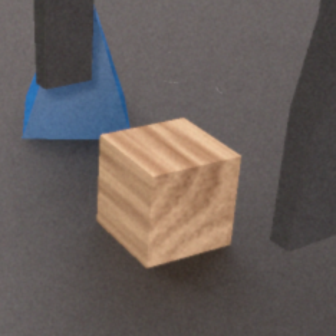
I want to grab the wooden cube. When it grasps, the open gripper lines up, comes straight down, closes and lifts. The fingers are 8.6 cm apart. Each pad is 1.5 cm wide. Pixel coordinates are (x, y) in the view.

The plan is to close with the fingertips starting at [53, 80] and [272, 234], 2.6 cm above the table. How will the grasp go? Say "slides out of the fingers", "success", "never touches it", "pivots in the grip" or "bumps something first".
never touches it
